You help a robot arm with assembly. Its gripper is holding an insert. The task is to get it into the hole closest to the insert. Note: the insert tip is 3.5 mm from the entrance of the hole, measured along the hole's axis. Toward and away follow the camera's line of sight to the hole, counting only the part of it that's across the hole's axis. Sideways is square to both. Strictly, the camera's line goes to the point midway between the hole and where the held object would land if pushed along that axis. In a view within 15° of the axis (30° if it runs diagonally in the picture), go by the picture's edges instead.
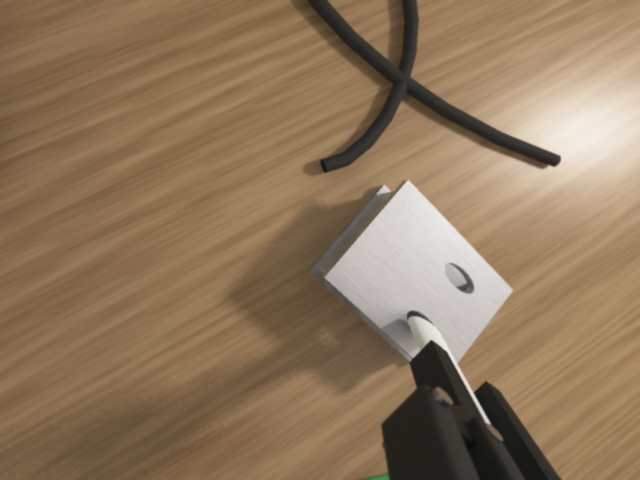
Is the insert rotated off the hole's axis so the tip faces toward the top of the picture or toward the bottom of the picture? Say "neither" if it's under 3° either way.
up

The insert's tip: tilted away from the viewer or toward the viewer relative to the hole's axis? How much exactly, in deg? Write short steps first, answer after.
Tip at (424, 329)
10 mm back along its center line: (431, 341)
If it were straight, that would be at (437, 335)
The difference has a component of 2.8 px toward the viewer
At about 2.22 px/mm, that's 2.8 / 2.22 = 1.3 mm
Its rear end leans asin(1.3 / 10) = 7° that way, so its tip points away from the viewer
Final answer: away, 7°

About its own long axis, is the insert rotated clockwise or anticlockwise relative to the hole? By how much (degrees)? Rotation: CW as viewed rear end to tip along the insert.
anticlockwise, 6°

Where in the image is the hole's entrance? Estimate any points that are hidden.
(422, 326)

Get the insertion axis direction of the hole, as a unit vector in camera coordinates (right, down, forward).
[-0.27, -0.04, 0.96]

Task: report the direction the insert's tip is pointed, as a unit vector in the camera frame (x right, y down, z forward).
[0.00, -0.28, 0.96]

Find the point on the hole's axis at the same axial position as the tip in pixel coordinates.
(426, 327)

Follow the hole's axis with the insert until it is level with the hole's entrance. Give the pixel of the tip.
(420, 327)

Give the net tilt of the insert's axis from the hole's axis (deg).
21°
